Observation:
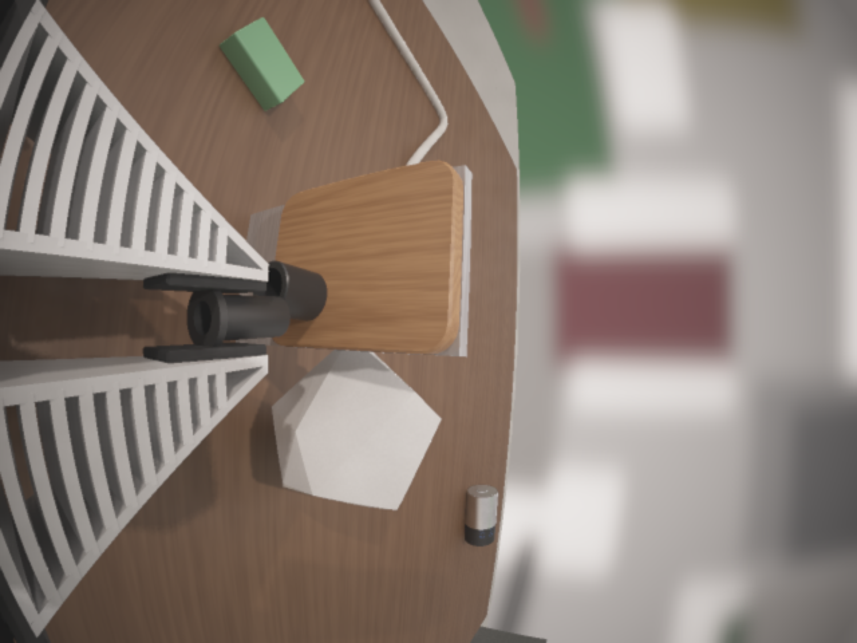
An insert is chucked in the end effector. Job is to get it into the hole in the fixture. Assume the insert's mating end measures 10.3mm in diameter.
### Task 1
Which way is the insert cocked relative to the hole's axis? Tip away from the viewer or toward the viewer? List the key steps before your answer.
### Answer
Tip at [276, 316]
20 mm back along its center line: [212, 317]
If it were straight, that would be at [210, 306]
The difference has a component of 3.1 px toward the viewer
At about 2.26 px/mm, that's 3.1 / 2.26 = 1.4 mm
Its back end leans asin(1.4 / 20) = 4° that way, so its tip points away from the viewer
Answer: Away
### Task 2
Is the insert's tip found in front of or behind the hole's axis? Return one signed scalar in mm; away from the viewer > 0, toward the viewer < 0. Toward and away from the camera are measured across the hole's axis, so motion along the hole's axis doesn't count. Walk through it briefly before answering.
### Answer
Tip at [276, 316], hole at [269, 287]
Gap along the axis ≈ 0.9 mm
Pushed straight in, it lands at [278, 317]
Its miss has a component of 14.8 px toward the viewer
Scale that way ≈ 2.39 px/mm
Offset = 14.8 / 2.39 = 6.2 mm
Answer: -6.2
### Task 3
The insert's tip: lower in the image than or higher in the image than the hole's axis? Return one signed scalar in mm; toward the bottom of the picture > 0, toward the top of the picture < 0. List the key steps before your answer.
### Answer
Tip at [276, 316], hole at [269, 287]
Gap along the axis ≈ 0.9 mm
Pushed straight in, it lands at [278, 317]
Its miss has a component of 27.5 px toward the bottom of the picture
Scale that way ≈ 3.84 px/mm
Offset = 27.5 / 3.84 = 7.2 mm
Answer: 7.2
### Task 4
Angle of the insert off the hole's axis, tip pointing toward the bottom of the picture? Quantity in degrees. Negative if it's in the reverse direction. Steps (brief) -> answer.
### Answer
Tip at [276, 316]
20 mm back along its center line: [212, 317]
If it were straight, that would be at [210, 306]
The difference has a component of 10.9 px toward the bottom of the picture
At about 4.62 px/mm, that's 10.9 / 4.62 = 2.4 mm
Its back end leans asin(2.4 / 20) = 7° that way, so its tip points toward the top of the picture
Answer: -7
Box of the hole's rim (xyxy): [256, 267, 282, 306]
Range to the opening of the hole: 10.4 cm
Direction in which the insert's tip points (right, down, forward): [0.39, -0.02, 0.92]
